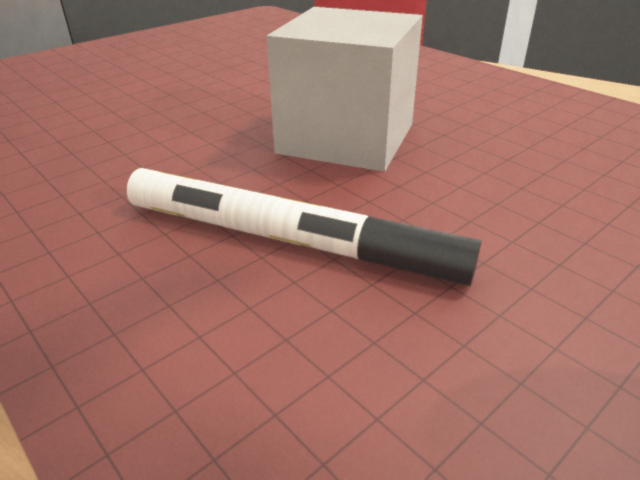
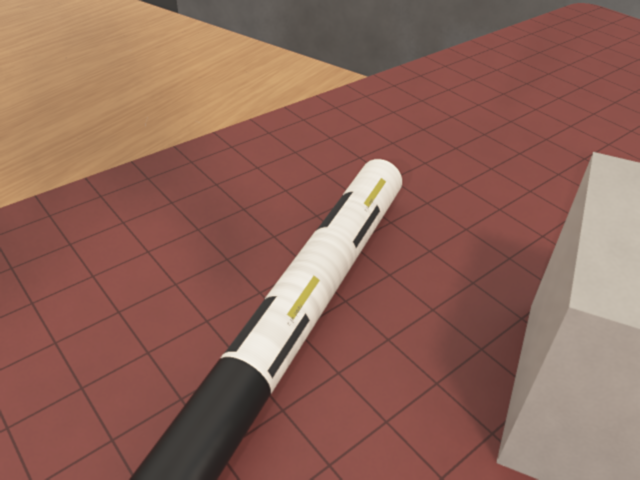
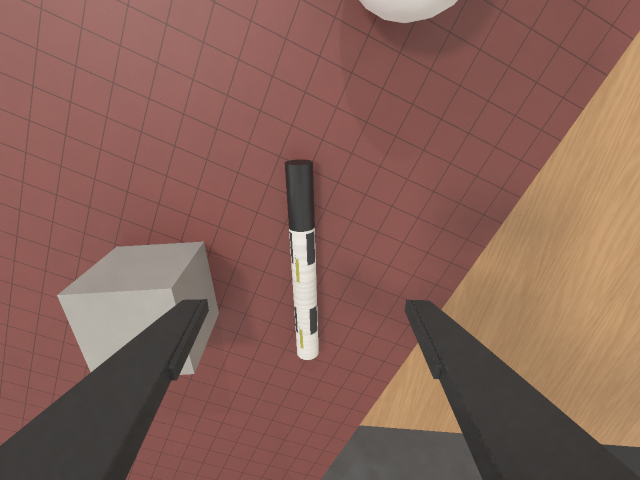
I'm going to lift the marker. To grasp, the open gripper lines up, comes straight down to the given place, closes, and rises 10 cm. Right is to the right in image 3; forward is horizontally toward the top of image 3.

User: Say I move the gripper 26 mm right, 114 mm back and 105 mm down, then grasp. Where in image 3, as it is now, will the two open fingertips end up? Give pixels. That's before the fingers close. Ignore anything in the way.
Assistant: (304, 351) and (387, 351)

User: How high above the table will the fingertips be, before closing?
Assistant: 11 mm

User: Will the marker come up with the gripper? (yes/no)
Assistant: no
